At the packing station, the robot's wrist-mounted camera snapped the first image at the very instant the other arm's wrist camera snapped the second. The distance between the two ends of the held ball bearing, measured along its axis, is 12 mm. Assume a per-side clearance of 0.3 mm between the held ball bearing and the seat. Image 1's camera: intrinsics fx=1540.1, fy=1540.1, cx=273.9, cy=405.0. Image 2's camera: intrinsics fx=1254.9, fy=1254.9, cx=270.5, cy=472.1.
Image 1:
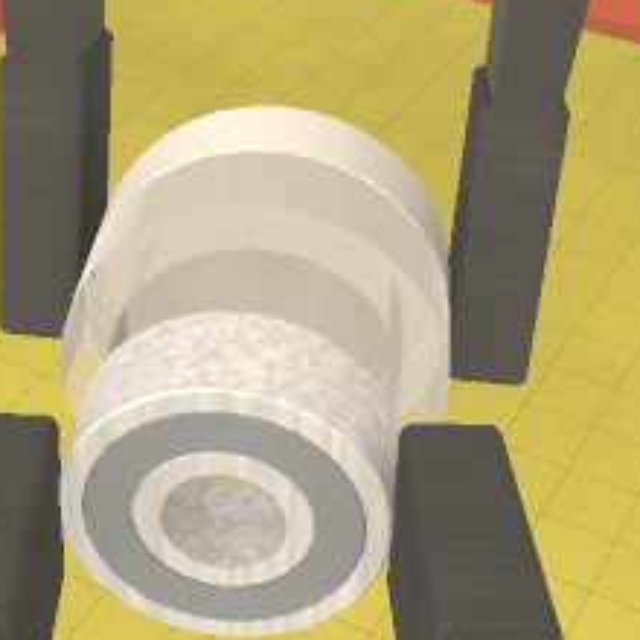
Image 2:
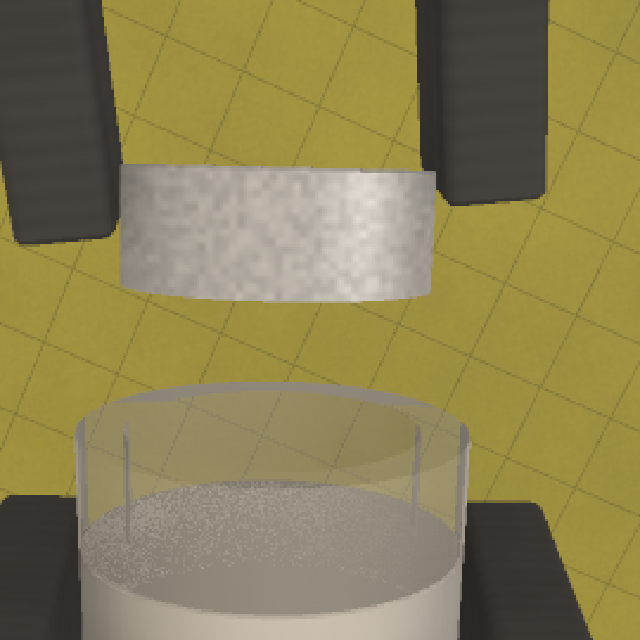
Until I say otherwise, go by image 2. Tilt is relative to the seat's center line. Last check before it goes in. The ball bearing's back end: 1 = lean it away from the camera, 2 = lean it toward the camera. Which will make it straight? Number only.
2
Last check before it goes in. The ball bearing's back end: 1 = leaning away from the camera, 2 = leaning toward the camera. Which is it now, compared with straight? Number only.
1
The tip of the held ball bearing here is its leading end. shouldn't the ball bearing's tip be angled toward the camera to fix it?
no
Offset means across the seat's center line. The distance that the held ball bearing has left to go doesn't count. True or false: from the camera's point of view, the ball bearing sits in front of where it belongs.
True
